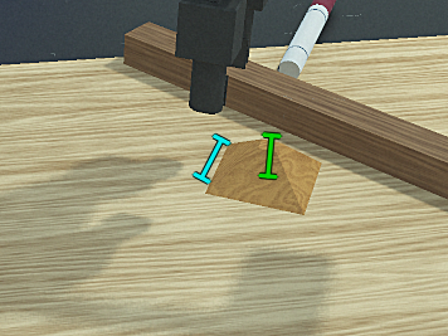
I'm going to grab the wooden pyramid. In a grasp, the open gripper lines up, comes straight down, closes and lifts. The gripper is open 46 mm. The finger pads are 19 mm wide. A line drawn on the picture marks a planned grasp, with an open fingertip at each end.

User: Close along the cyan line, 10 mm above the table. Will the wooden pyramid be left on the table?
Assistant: Yes.
